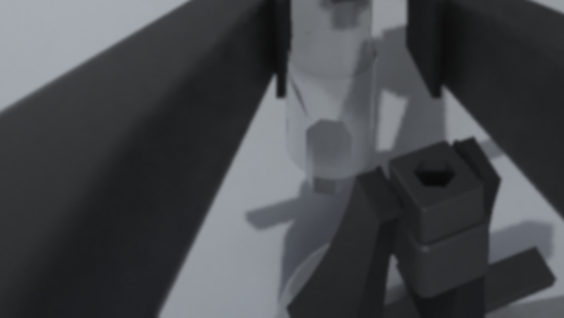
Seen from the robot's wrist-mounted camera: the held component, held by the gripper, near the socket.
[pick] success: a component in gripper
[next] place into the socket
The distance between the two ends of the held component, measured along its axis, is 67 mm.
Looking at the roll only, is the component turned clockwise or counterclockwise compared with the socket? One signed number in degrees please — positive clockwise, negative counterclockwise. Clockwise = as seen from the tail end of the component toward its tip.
+3
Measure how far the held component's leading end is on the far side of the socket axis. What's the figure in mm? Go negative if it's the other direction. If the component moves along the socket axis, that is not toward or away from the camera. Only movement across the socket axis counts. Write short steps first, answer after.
Tip at [327, 180], socket at [434, 172]
Gap along the axis ≈ 10.0 mm
Pushed straight in, it lands at [331, 216]
Its miss has a component of 40.8 px closer to the camera
Scale that way ≈ 3.73 px/mm
Offset = 40.8 / 3.73 = 10.9 mm
Answer: -10.9
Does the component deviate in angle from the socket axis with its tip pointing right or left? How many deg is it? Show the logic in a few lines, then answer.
Tip at [327, 180]
30 mm back along its center line: [329, 51]
If it were straight, that would be at [314, 56]
The difference has a component of 14.9 px right
At about 5.64 px/mm, that's 14.9 / 5.64 = 2.6 mm
Its tail end leans asin(2.6 / 30) = 5° that way, so its tip points left
Answer: left, 5°
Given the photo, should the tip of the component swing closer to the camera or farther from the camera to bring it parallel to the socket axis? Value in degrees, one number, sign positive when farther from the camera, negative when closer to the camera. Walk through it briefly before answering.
If it were straight, the component would be seen about 44° from end-on
It's seen about 47° from end-on
Its tail end leans 47 - 44 = 3° farther from the camera, so its tip points closer to the camera
Answer: +3
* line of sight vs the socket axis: 45°
